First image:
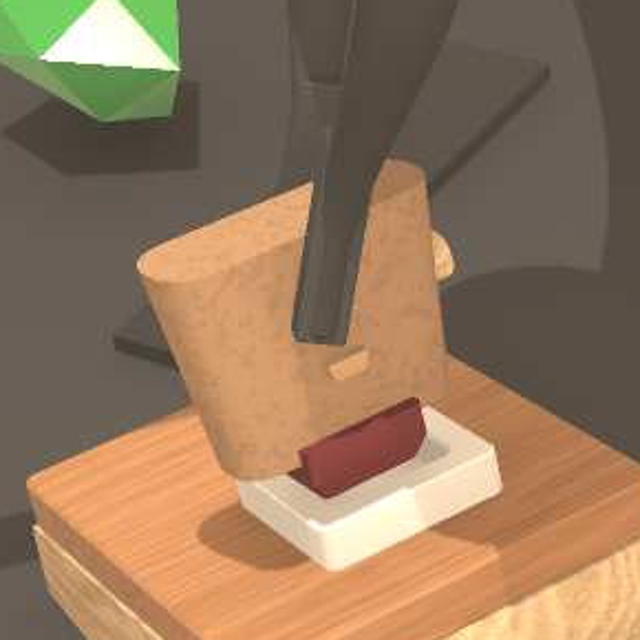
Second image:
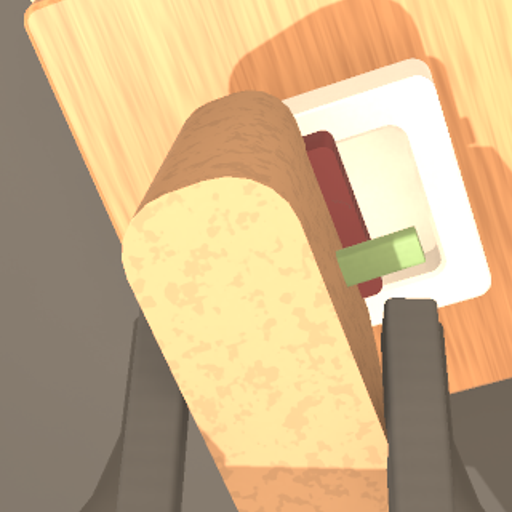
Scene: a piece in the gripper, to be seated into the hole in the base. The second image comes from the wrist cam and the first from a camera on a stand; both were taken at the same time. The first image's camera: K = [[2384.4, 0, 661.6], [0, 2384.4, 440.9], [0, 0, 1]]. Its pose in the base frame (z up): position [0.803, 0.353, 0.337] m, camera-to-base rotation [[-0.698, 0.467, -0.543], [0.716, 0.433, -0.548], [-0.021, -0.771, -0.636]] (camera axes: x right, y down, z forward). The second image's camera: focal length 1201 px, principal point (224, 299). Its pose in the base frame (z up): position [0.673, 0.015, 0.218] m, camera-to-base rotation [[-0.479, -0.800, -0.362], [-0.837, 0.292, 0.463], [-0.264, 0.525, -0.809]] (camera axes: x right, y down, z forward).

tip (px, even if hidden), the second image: (279, 215)
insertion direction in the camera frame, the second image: [0.06, -0.48, 0.88]
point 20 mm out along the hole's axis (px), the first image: (337, 358)
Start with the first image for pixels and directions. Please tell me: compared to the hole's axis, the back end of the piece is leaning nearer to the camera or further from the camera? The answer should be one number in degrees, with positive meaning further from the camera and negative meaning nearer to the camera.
1
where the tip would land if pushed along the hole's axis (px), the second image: (279, 201)
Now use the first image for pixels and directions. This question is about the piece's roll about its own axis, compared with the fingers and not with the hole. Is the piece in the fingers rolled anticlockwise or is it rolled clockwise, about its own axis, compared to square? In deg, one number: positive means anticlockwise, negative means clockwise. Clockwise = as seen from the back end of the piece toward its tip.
21
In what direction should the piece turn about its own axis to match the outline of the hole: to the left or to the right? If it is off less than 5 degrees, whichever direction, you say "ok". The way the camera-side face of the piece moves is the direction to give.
ok
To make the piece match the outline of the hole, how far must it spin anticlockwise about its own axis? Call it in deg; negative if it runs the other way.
-1
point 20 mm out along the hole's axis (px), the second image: (346, 286)
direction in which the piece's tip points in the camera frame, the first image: [0.16, 0.86, 0.48]
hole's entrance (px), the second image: (343, 223)
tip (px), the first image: (345, 460)
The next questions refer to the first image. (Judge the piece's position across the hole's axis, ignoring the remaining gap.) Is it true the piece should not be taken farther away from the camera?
No
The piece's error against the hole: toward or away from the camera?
Toward
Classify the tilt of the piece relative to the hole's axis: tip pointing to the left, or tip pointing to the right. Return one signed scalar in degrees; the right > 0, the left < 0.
0
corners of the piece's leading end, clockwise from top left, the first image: (273, 466), (364, 423), (419, 455), (326, 500)
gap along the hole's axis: 5 mm
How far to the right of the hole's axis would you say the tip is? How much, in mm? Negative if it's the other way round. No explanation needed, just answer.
-3
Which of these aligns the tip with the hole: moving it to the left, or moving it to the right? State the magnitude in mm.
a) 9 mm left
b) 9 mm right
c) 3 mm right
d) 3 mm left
c
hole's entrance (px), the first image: (361, 455)
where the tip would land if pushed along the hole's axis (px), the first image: (351, 484)
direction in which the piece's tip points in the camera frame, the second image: [0.05, -0.47, 0.88]
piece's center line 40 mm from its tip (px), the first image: (292, 255)
